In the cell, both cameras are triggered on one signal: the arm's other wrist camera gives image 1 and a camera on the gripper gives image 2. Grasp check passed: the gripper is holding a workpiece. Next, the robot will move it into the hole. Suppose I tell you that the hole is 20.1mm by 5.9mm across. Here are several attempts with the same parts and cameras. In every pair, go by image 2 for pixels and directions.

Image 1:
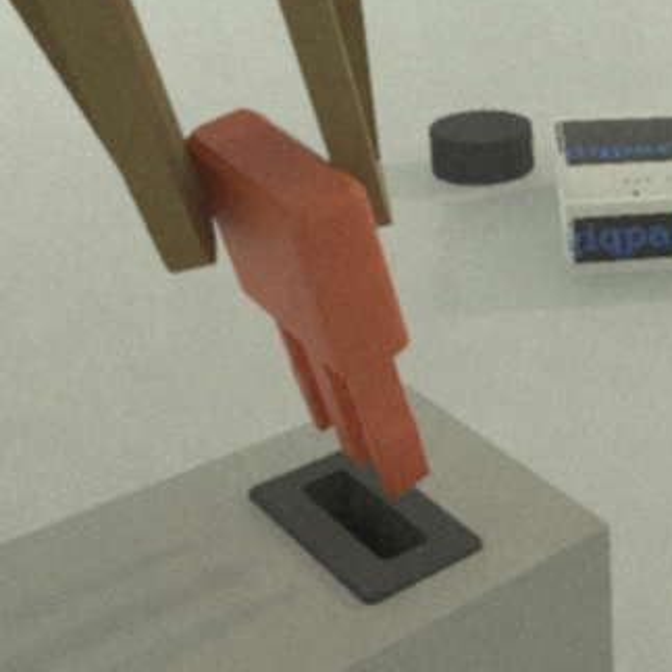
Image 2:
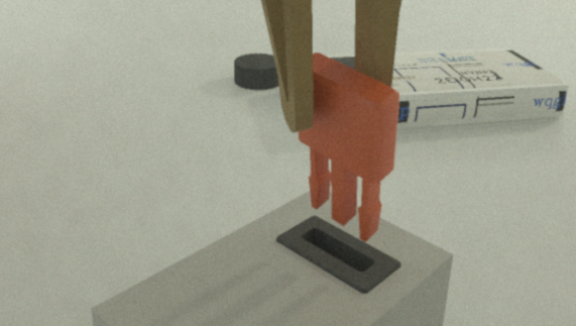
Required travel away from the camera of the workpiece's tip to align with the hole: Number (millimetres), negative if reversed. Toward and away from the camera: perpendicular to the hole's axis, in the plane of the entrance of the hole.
-2

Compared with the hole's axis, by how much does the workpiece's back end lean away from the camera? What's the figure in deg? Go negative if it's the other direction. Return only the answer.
-15

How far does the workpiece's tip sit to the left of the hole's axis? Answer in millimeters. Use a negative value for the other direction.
-1

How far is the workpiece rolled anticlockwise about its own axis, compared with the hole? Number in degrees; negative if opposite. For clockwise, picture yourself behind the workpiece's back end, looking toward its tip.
1

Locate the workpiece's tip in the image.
[343, 217]

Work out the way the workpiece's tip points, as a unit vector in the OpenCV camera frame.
[0.00, 0.80, 0.59]

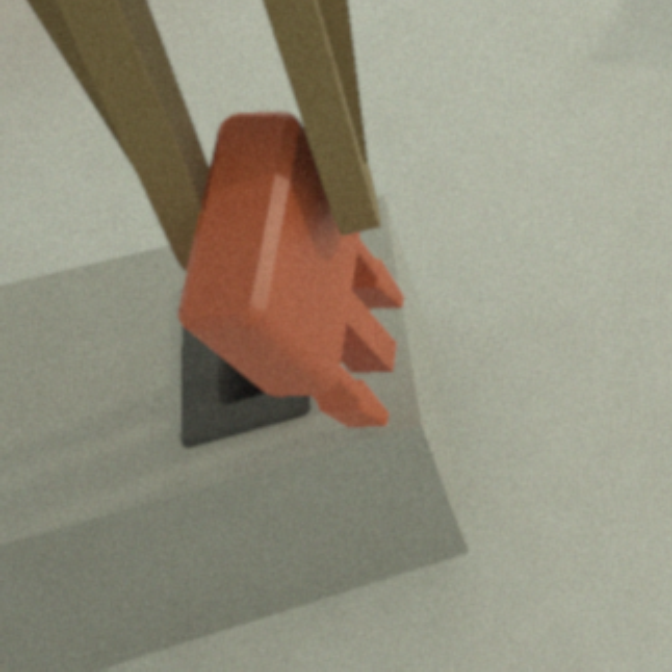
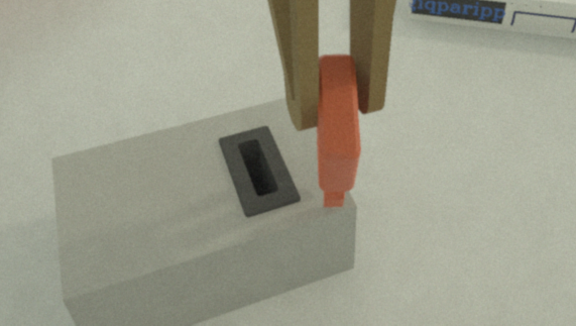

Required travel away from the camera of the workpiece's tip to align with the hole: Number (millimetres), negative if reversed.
7

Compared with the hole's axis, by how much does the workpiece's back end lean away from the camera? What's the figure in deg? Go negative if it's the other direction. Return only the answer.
-21

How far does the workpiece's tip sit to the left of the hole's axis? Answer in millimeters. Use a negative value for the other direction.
-19

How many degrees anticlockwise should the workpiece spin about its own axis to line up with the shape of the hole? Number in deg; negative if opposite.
19

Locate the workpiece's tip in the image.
[331, 174]

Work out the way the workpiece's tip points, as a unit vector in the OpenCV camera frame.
[-0.03, 0.46, 0.89]

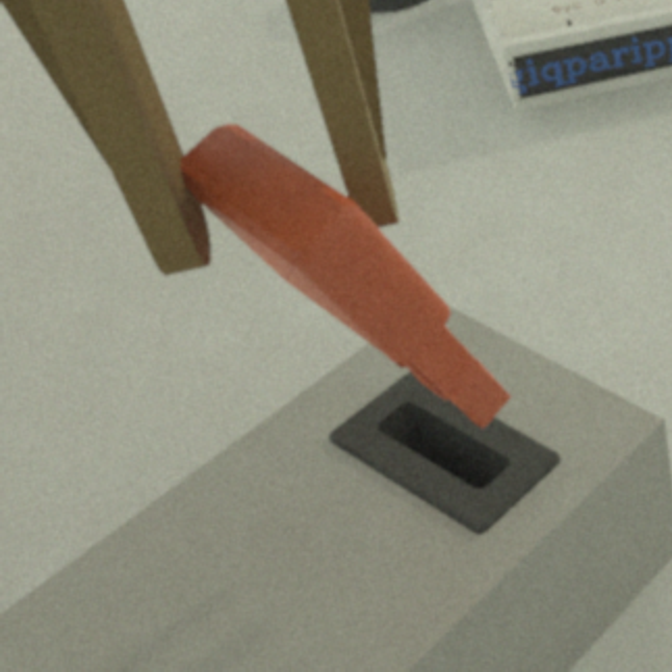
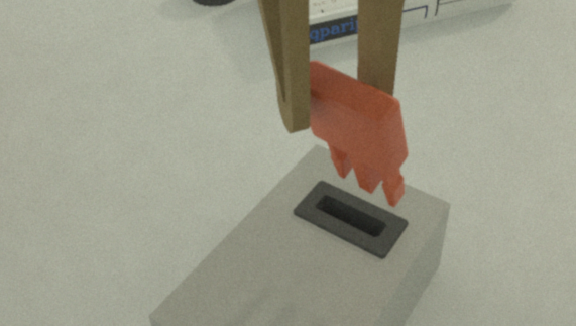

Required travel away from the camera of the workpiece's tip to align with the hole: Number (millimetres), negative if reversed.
3

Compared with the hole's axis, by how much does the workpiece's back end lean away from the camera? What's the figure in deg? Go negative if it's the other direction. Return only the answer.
-18

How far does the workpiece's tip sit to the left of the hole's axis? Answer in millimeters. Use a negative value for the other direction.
-5

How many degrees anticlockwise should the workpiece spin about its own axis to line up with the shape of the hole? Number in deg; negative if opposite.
5

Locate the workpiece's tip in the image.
[371, 183]

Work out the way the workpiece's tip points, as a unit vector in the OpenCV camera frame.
[0.18, 0.57, 0.80]

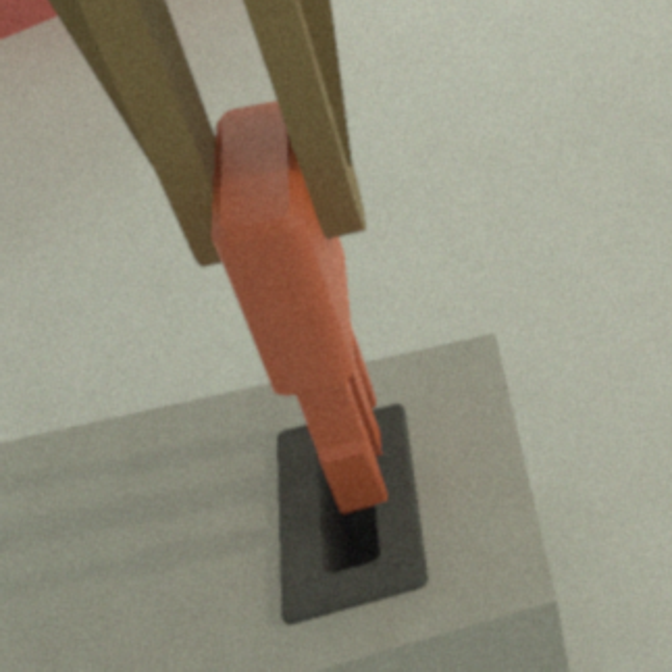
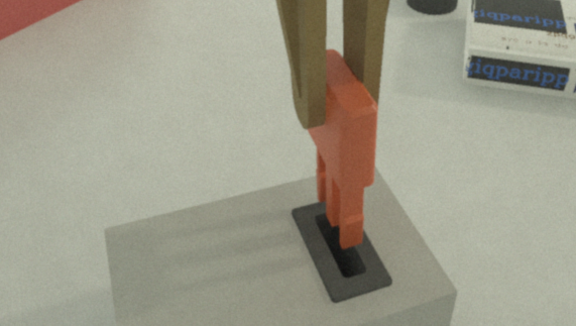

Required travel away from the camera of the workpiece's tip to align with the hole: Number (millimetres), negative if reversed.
-6

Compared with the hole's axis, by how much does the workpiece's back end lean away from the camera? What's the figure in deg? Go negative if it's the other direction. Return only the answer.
-2

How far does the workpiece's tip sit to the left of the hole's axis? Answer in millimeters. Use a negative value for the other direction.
0

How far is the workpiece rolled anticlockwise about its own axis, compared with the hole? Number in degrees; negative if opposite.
0

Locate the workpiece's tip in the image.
[338, 219]

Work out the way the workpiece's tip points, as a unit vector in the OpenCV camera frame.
[0.00, 0.80, 0.59]

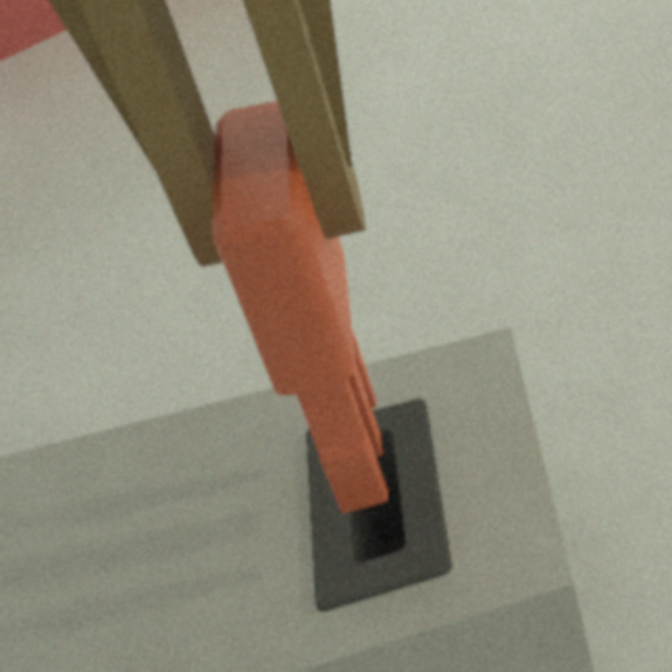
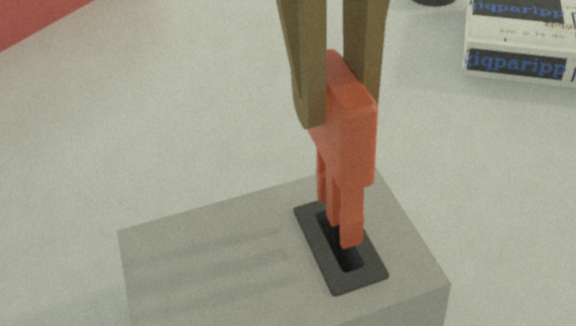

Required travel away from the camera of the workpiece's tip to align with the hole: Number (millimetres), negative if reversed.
0

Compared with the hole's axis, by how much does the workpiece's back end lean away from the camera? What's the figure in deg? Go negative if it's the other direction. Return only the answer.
0

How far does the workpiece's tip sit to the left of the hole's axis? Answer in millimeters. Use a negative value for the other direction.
0

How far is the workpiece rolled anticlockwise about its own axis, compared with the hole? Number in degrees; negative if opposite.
0

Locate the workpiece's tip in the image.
[338, 219]

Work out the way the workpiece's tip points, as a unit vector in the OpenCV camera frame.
[0.00, 0.80, 0.59]
